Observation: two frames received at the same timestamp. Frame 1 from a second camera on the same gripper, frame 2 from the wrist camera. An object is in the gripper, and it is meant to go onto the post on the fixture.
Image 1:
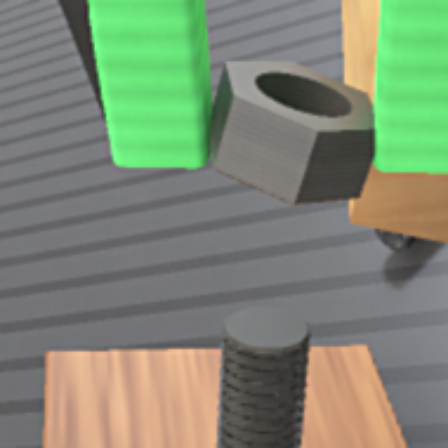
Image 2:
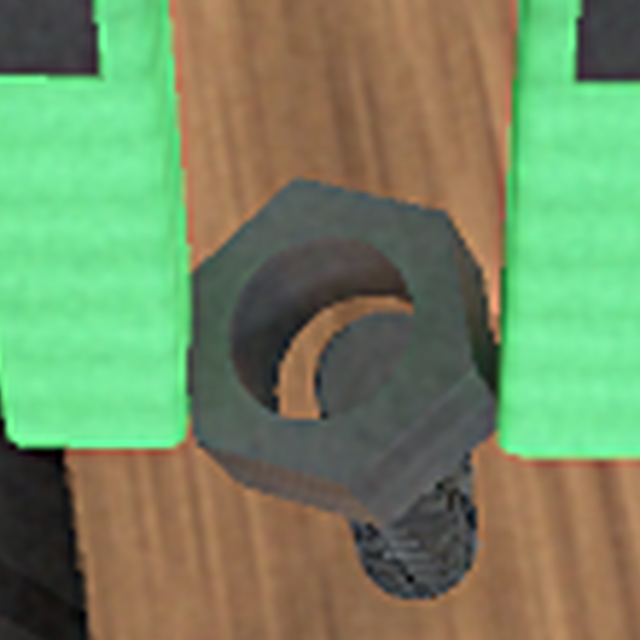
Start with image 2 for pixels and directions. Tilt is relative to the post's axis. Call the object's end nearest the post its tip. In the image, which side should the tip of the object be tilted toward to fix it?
Left

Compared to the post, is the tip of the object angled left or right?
Right.

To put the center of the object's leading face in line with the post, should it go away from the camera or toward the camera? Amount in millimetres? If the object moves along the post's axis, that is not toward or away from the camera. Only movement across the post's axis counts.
5 mm away

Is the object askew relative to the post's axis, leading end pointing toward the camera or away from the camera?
toward
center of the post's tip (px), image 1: (266, 326)
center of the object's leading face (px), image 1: (280, 166)
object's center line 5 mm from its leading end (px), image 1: (297, 113)
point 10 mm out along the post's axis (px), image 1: (273, 222)
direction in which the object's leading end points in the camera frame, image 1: [-0.27, 0.82, 0.50]
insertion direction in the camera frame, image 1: [-0.05, 0.87, 0.49]
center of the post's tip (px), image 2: (388, 378)
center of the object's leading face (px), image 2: (364, 381)
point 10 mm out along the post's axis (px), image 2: (375, 305)
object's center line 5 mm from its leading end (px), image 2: (331, 342)
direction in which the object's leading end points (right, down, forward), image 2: [0.32, 0.21, 0.92]
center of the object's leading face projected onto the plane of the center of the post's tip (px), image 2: (382, 469)
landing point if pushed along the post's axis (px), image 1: (271, 300)
